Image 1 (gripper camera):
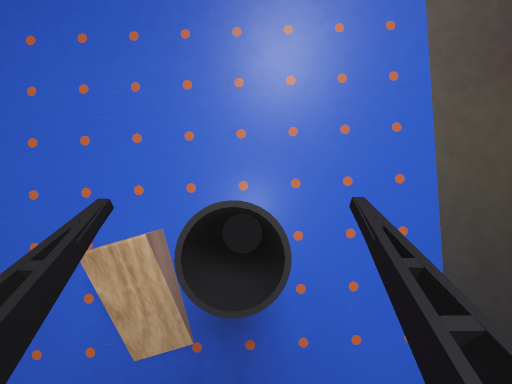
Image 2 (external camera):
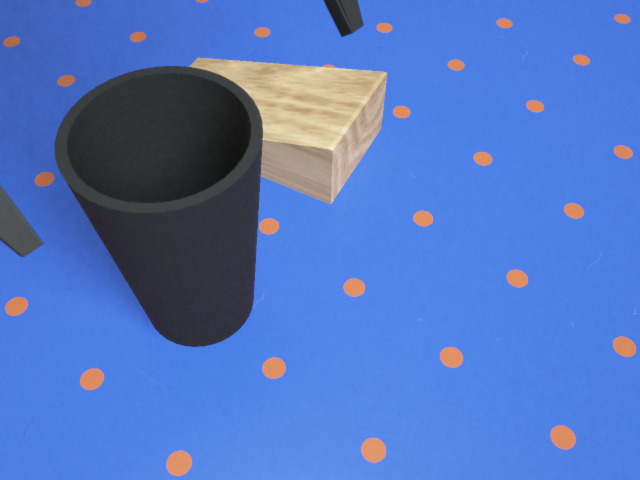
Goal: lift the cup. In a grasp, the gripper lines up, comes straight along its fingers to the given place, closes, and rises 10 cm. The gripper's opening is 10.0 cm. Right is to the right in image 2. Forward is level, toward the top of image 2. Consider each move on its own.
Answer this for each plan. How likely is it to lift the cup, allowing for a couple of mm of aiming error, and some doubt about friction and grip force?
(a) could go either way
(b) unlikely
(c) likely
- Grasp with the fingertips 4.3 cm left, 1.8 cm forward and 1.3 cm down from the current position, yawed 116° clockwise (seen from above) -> b
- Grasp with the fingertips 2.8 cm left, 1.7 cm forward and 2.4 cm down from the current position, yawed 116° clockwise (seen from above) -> a
